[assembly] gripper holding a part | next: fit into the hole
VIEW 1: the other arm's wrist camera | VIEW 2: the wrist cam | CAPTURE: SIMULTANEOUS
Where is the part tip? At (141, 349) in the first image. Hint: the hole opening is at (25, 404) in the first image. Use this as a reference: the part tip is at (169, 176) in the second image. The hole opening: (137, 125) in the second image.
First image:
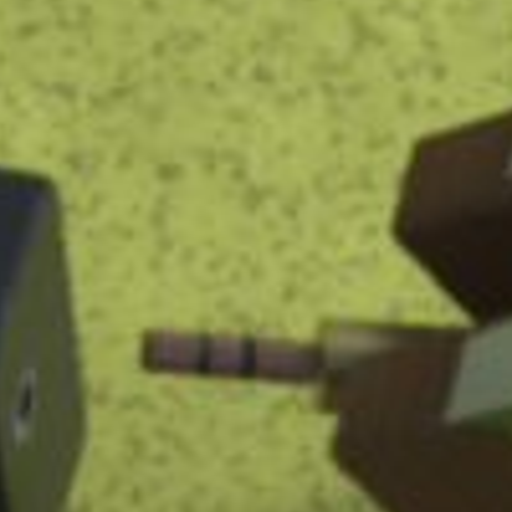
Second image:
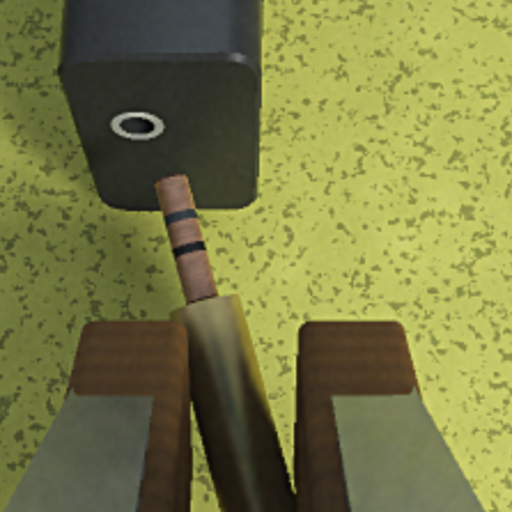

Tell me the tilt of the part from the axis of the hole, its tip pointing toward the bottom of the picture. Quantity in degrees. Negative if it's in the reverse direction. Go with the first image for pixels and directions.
6
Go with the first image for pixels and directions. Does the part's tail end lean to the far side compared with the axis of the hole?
Yes
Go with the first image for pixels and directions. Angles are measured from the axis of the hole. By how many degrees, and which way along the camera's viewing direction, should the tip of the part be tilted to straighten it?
19° away from the camera
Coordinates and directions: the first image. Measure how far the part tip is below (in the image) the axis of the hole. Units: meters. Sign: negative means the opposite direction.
-0.0057
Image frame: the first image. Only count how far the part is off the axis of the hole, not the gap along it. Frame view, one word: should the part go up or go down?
down
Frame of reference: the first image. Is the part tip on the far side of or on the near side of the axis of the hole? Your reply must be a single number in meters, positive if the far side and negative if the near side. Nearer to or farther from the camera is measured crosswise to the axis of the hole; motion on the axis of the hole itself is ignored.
-0.0011
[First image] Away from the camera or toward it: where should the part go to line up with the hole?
Away from it
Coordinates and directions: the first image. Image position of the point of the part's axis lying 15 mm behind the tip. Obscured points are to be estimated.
(331, 365)
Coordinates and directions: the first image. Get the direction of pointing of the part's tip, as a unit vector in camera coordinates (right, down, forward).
[-0.98, -0.04, -0.18]
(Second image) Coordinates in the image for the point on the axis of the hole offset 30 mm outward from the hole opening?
(126, 386)
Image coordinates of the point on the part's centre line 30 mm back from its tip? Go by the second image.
(245, 458)
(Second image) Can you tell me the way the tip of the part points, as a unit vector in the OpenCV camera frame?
[-0.26, -0.95, 0.16]
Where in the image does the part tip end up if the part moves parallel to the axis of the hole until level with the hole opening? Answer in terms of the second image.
(171, 106)
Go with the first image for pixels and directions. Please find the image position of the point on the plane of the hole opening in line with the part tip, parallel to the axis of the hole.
(35, 329)
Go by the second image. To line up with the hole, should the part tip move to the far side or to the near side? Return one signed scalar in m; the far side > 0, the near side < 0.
0.0045
